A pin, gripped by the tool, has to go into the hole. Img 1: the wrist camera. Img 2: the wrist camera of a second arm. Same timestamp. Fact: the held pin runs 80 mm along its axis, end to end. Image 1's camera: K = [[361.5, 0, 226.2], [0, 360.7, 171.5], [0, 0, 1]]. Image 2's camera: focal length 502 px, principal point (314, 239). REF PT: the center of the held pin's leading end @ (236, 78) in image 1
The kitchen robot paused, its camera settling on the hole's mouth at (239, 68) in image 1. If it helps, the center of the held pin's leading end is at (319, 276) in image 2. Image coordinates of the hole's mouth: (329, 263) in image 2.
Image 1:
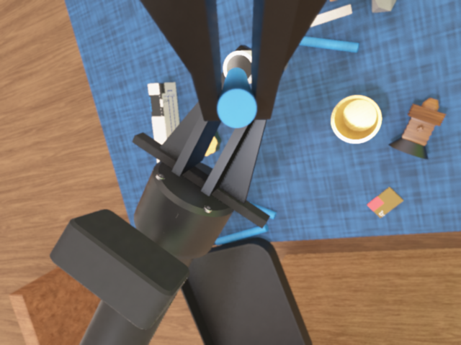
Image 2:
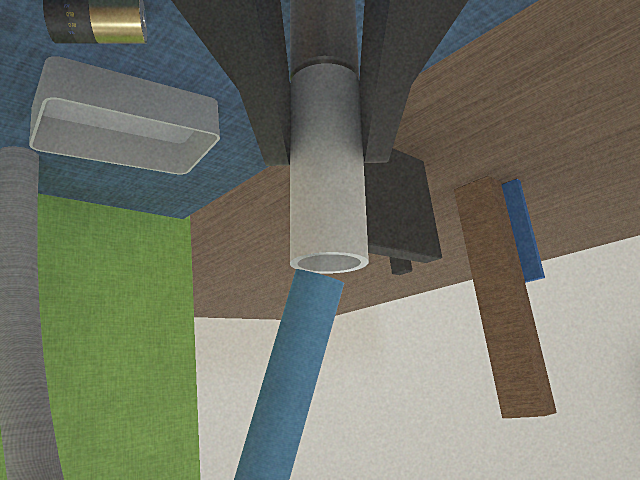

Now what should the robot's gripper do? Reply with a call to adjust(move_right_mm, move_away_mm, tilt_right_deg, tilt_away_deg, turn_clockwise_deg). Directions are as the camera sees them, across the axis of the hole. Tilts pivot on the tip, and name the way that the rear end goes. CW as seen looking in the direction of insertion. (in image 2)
adjust(1.8, 3.6, 17, -9, 0)
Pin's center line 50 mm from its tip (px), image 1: (236, 92)
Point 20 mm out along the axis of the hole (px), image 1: (223, 71)
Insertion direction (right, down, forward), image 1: [0.35, -0.31, 0.88]
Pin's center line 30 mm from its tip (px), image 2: (273, 439)
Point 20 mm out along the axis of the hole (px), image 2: (331, 369)
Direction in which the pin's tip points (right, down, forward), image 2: [0.28, -0.95, 0.15]
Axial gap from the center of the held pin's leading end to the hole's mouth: 0.34 cm
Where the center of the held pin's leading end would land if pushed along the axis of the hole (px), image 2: (319, 258)
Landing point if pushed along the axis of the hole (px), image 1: (238, 77)
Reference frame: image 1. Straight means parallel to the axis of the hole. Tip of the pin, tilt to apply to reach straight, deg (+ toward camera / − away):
19°
